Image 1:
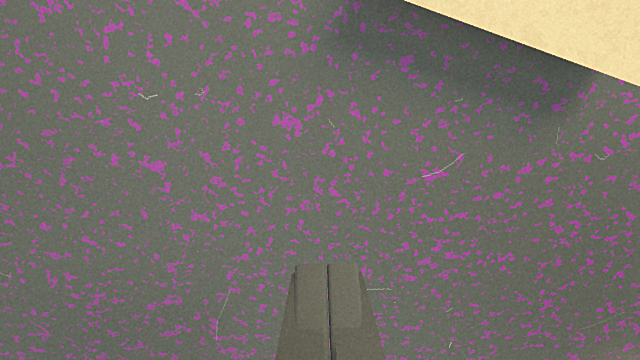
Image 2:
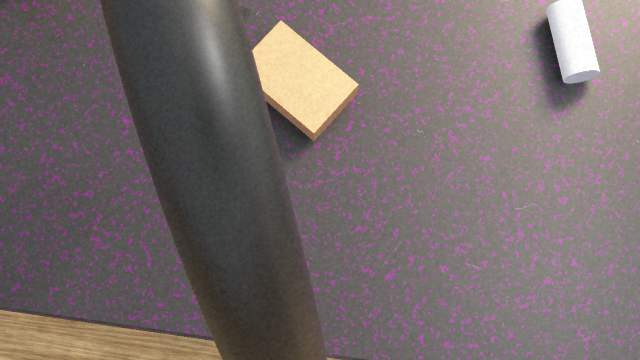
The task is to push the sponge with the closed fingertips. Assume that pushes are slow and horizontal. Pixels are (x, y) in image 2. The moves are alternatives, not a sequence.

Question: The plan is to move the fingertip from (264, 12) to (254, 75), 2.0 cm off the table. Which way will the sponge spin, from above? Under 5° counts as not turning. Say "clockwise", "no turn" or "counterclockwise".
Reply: counterclockwise

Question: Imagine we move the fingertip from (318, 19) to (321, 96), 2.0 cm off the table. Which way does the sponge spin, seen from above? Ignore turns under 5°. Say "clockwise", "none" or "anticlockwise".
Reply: clockwise

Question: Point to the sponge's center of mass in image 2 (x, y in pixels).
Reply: (297, 80)

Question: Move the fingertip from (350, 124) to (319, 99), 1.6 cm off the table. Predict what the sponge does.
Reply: It slides along with almost no turn.

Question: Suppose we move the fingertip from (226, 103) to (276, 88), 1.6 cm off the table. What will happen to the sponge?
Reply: It slides along with almost no turn.

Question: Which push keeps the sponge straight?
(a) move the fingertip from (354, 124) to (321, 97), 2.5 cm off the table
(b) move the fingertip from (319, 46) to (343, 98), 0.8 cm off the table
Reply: (a)

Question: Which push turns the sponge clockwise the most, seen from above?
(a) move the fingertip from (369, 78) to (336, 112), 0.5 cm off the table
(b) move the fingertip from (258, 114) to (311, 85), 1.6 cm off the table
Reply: (a)
